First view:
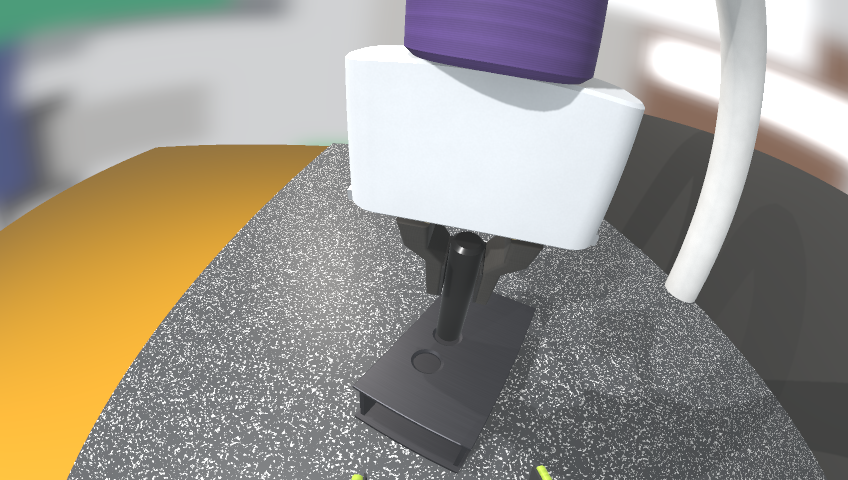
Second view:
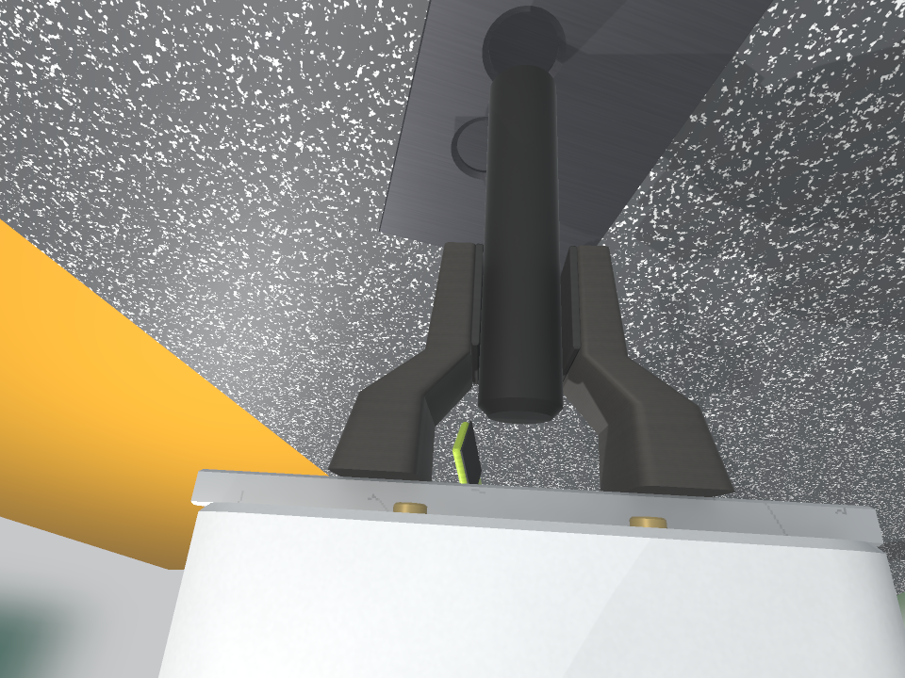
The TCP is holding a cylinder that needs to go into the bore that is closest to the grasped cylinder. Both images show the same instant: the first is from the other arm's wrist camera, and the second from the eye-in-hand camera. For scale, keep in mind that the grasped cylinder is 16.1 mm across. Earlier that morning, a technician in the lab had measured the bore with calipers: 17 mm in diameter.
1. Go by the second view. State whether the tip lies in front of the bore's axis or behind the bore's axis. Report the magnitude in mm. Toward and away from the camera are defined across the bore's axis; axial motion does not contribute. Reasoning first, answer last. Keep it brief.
The second view: tip at (522,86), bore at (523,52)
The first view: tip at (448,332), bore at (447,335)
Let g be the gap along the axis, d the offset away from the second view's camera, and s the offset to the right in the second view
s ≈ -0.6 mm
In the second view it looks 7.2 mm out along the axis: 0.41 g + 0.91 d = 7.2
In the first view it looks 2.1 mm out along the axis: 0.73 g - 0.68 d + 0.09 s = 2.1
Solving: g = 7.3 mm, d = 4.6 mm
=> 4.6 mm behind
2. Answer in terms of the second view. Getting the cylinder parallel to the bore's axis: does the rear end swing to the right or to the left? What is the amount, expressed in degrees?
2 deg right
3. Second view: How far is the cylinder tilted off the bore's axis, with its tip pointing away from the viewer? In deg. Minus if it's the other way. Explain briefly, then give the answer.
If it were straight, the cylinder would be seen about 27° from end-on
It's seen about 43° from end-on
Its rear end leans 43 - 27 = 16° away from the viewer, so its tip points toward the viewer
=> -16
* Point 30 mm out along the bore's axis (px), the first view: (455,300)
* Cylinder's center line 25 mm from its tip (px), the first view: (453,310)
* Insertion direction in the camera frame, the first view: [-0.11, 0.88, 0.46]
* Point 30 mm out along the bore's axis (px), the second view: (526,120)
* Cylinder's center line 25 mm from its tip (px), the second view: (521,171)
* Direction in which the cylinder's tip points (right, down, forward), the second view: [0.05, -0.94, 0.34]
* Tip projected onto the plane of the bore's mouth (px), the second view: (522,71)
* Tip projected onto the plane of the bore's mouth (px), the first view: (446,339)
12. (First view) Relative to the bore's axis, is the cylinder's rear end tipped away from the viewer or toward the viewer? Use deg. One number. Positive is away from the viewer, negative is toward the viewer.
-16
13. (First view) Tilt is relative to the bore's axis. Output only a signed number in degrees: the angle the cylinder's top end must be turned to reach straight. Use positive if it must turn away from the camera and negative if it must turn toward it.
16
